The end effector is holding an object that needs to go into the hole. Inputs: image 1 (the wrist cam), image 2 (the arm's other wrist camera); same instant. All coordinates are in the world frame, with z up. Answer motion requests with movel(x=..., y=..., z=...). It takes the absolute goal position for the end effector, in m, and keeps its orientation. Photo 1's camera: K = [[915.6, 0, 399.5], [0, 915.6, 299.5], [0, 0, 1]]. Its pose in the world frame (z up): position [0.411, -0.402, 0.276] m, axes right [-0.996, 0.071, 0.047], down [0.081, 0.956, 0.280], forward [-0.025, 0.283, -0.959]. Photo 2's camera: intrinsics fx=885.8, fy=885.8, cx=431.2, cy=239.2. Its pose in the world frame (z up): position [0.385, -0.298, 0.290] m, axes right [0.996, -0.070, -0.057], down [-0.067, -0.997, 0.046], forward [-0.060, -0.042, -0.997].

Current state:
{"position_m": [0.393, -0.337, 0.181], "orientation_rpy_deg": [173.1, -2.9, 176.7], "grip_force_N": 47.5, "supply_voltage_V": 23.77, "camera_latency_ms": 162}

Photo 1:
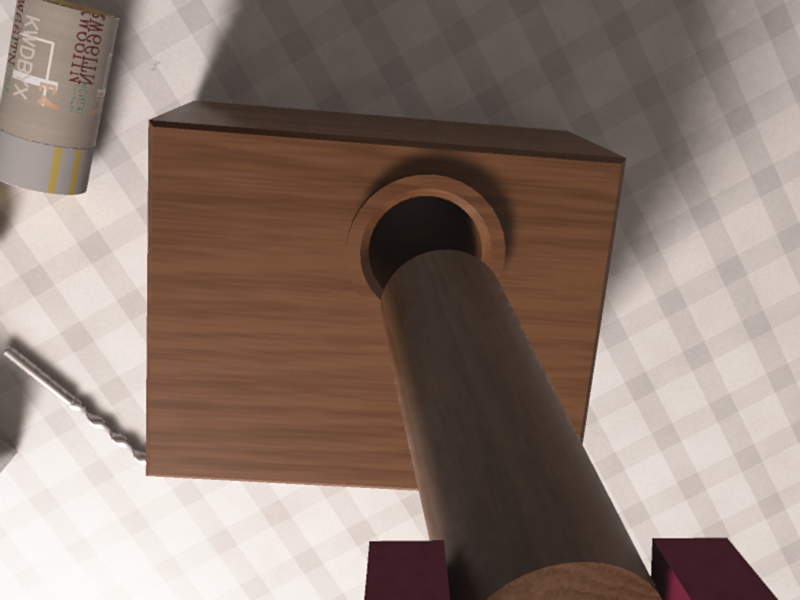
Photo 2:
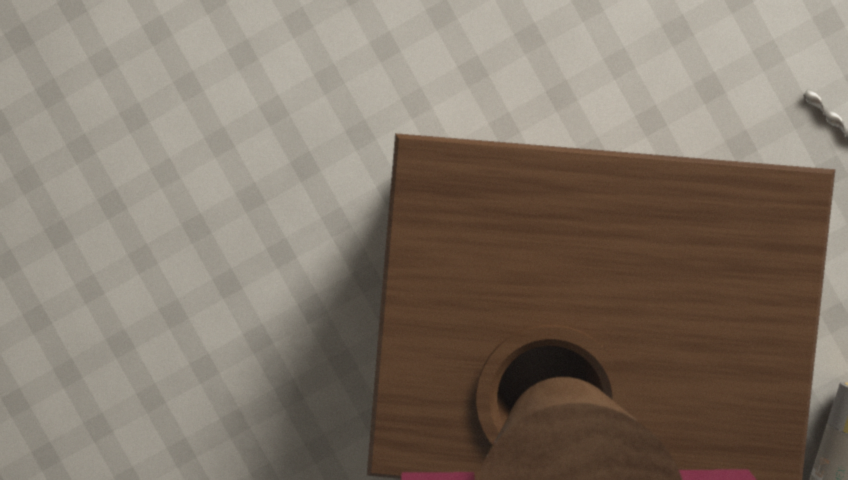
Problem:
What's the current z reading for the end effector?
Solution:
0.181
